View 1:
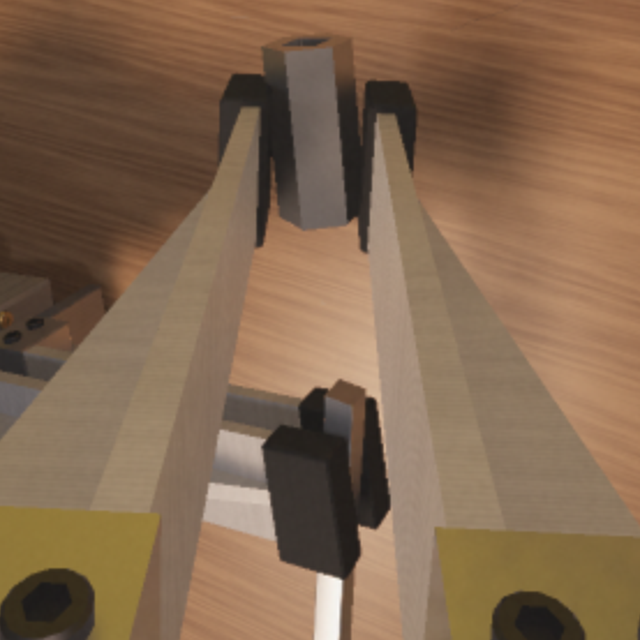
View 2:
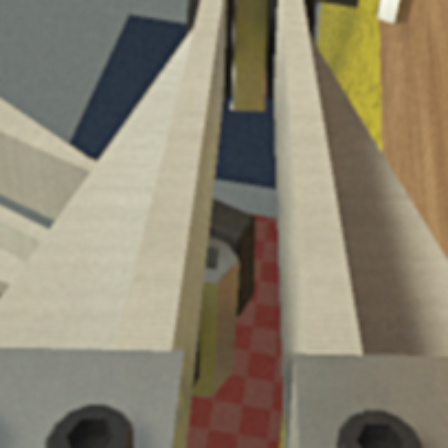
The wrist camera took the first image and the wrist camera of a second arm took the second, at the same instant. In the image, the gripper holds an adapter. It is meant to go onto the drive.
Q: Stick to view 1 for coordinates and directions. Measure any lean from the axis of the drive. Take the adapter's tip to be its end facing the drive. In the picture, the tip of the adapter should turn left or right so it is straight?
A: left
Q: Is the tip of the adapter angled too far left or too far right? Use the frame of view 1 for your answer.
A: Too far right
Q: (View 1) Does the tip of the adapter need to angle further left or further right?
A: Further left
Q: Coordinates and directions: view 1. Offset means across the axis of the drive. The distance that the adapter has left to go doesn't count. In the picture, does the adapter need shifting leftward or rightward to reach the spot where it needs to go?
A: It needs shifting rightward.
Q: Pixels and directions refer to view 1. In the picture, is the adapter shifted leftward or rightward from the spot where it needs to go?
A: It's shifted leftward.
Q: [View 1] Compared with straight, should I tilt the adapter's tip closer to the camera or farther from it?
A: Farther from the camera.
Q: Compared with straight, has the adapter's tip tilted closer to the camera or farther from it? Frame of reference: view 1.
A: Closer to the camera.
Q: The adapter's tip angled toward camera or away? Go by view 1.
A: toward
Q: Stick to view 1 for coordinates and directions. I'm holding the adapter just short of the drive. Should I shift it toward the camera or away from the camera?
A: I should shift it away from the camera.
